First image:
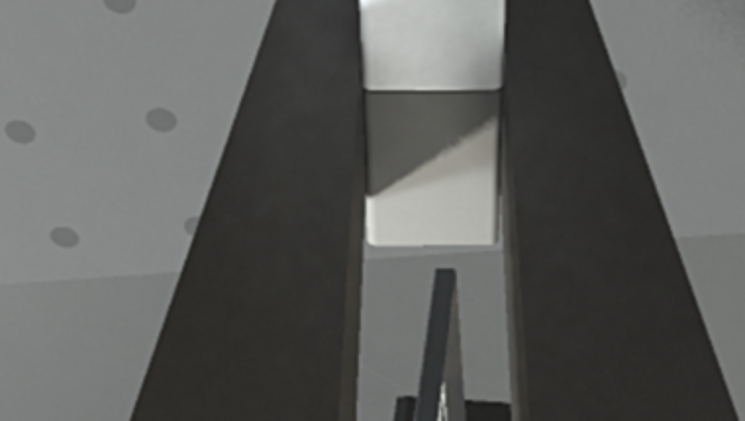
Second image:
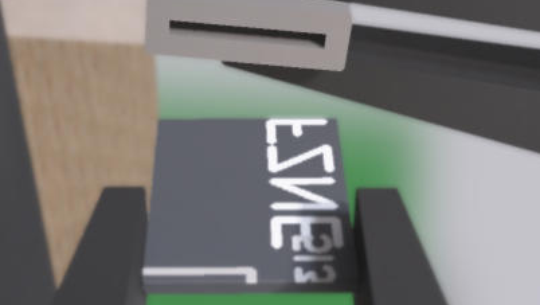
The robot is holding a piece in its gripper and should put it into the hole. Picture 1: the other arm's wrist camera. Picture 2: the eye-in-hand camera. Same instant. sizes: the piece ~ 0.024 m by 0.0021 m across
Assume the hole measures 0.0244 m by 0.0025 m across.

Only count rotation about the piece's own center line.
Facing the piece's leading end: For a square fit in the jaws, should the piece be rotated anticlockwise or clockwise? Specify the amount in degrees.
0 deg
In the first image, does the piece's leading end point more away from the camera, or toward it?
Toward
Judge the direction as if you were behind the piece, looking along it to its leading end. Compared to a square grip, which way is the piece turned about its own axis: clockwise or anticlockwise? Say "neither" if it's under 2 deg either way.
neither
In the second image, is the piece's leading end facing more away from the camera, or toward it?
Away
